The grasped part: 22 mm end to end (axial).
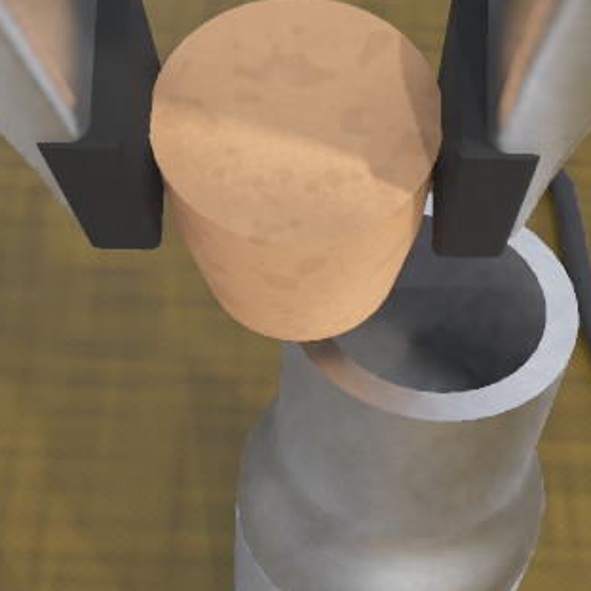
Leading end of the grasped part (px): (301, 253)
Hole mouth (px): (433, 299)
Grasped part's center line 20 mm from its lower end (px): (297, 132)
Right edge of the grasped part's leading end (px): (397, 266)
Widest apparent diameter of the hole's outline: 230 px
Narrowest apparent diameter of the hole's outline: 175 px
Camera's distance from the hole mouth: 13.2 cm
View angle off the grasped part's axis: 31.0°
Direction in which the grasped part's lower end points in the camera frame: [-0.01, 0.35, 0.94]
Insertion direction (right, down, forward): [-0.08, 0.52, 0.85]
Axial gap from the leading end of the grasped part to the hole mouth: 4.1 mm
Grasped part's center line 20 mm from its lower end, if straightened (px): (314, 97)
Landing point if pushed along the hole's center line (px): (299, 280)
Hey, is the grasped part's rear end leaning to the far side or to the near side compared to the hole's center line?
Near side
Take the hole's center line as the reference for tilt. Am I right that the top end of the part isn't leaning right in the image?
Yes
